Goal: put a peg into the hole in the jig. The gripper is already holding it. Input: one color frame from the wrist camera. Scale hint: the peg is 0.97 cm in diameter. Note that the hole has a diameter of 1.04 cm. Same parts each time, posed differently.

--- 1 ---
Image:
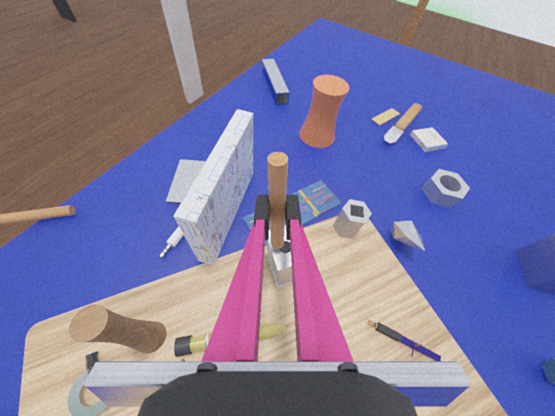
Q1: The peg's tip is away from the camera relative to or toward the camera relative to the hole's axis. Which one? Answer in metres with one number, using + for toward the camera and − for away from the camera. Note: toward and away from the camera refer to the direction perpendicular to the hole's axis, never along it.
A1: 0.001

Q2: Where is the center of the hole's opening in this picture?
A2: (285, 247)

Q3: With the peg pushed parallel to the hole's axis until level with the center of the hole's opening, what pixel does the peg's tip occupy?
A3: (277, 247)

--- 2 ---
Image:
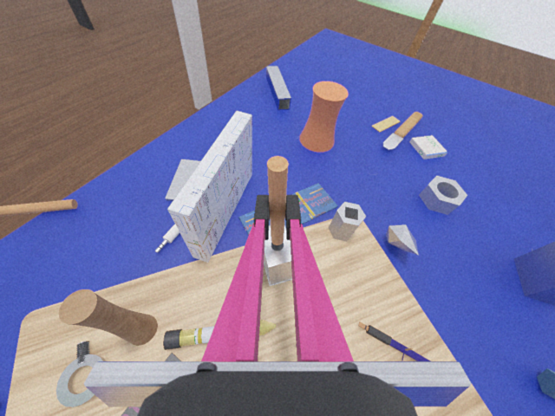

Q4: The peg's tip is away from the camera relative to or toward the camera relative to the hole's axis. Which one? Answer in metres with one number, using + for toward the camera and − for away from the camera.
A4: 0.000

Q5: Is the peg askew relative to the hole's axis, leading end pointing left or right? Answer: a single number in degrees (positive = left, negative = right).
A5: 0.1

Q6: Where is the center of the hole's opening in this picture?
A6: (277, 244)

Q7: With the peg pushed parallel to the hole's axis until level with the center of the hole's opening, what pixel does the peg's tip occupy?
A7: (277, 244)

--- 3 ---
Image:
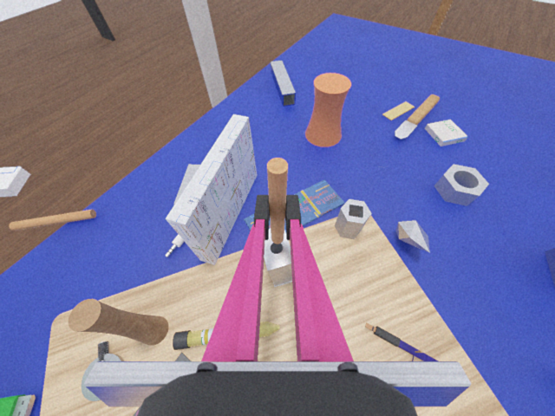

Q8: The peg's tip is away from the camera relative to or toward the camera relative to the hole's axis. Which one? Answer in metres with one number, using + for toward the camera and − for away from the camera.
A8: -0.003

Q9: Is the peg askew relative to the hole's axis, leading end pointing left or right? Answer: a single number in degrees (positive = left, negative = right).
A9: 6.0

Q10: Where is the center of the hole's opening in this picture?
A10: (276, 247)

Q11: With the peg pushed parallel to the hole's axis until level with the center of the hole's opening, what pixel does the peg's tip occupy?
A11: (279, 243)
